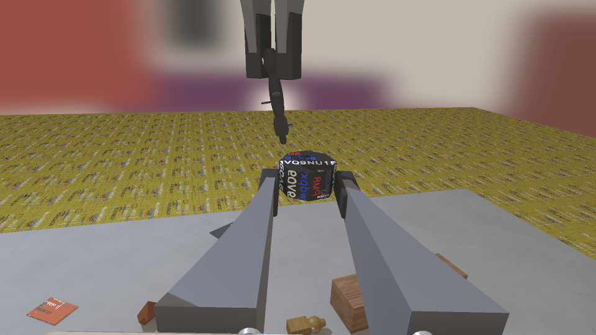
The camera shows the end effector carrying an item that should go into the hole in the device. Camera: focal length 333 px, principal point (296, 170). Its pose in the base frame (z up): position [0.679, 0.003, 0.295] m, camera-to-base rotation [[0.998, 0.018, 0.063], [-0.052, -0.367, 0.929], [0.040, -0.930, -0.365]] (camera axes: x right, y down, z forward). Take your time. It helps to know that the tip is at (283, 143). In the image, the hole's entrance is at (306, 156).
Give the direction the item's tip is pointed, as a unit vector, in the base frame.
[0.17, -0.07, -0.98]
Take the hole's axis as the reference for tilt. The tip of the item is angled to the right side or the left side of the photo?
It is angled to the right side.
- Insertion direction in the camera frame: [-0.04, 0.91, 0.40]
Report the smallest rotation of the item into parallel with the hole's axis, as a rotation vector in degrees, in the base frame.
[6, 10, 0]
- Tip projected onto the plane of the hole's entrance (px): (283, 153)
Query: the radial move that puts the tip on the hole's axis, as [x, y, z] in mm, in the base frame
[12.2, -3.6, -0.2]
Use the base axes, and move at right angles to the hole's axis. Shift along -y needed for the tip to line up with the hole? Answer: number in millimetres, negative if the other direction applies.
3.6
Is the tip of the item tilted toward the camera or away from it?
toward
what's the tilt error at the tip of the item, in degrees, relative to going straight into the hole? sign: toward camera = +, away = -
+5.8°
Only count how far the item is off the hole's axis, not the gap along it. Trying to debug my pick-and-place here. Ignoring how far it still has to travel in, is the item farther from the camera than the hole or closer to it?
Farther
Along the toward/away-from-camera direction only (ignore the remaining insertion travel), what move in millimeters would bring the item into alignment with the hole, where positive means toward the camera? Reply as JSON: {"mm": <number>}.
{"mm": 2.9}
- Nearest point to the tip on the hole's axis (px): (307, 146)
